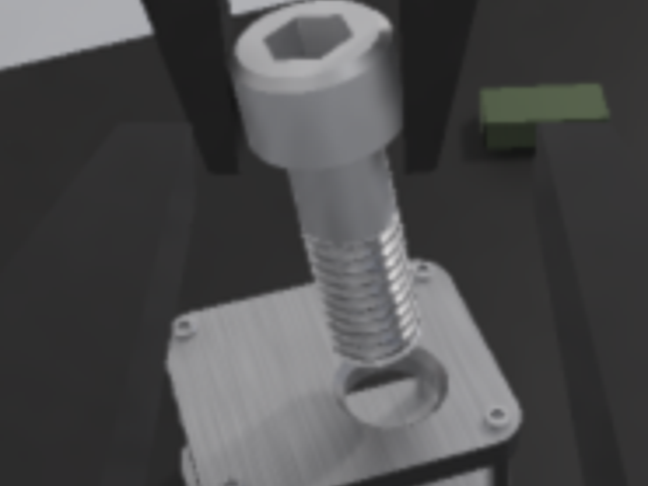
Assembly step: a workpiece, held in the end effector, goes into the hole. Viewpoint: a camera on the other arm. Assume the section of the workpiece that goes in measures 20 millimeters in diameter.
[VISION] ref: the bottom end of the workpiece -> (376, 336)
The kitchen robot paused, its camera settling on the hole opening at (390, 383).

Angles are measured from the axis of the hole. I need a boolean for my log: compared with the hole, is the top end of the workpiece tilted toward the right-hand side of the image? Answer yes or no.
no
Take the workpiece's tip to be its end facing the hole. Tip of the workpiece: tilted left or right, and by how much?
Right by 8°
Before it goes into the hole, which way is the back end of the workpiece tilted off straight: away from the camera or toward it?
The back end is tilted 2° away from the camera.
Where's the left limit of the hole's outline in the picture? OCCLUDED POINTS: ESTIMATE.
(342, 385)
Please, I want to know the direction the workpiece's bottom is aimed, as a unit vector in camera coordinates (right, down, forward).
[0.17, 0.85, 0.51]
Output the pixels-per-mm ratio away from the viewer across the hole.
3.4
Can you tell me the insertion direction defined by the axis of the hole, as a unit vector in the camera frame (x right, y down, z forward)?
[0.04, 0.84, 0.54]
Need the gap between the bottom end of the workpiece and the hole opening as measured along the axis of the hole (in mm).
12.6
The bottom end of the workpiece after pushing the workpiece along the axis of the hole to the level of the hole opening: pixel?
(378, 379)
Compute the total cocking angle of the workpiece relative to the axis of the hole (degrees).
8
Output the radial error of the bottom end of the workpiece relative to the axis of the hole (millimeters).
2.9
